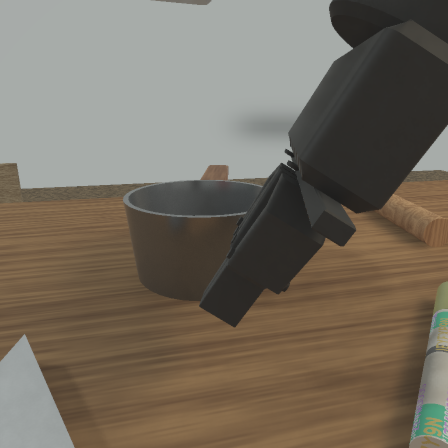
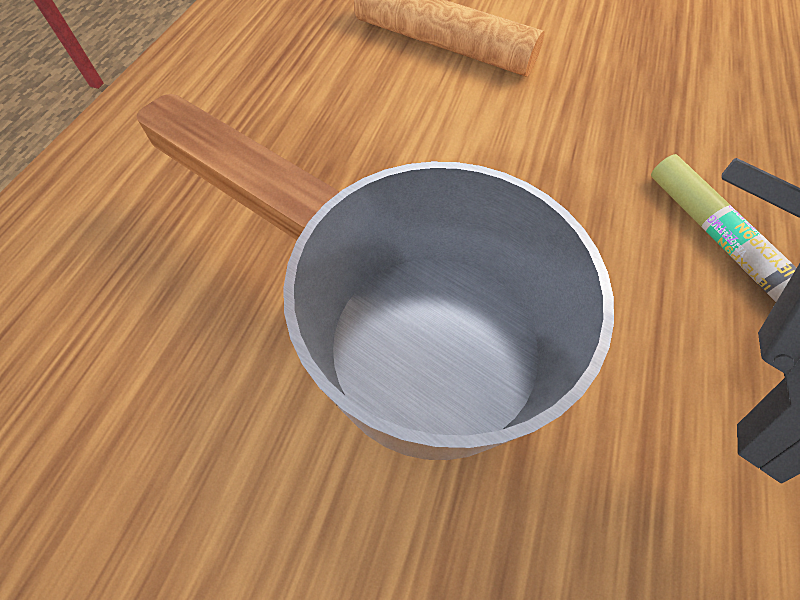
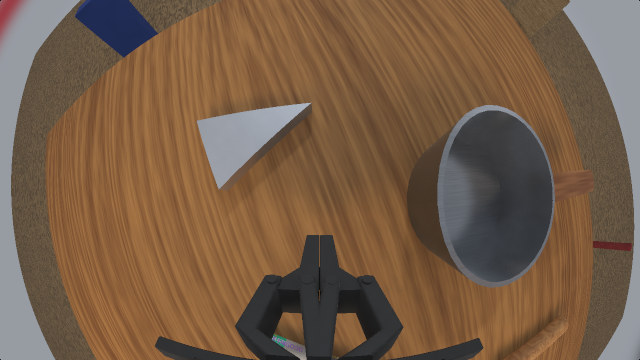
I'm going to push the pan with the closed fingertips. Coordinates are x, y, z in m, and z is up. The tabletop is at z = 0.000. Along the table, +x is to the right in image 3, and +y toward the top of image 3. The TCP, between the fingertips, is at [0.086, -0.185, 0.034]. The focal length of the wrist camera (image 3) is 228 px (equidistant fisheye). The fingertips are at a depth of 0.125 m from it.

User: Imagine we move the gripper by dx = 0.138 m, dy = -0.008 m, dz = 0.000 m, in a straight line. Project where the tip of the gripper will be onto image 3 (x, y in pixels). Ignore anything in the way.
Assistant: [506, 243]

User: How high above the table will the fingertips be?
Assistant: 0.034 m

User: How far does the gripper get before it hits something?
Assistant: About 0.059 m

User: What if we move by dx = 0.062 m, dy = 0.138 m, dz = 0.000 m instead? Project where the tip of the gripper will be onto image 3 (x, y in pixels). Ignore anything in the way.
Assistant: [404, 46]

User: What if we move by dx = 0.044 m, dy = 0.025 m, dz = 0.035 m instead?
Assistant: [420, 203]

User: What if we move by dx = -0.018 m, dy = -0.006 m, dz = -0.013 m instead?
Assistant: [291, 253]

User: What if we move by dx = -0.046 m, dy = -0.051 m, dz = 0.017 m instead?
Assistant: [239, 334]

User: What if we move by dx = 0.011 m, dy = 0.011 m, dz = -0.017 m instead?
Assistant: [336, 226]

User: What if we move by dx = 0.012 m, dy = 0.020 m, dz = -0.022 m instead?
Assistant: [337, 212]
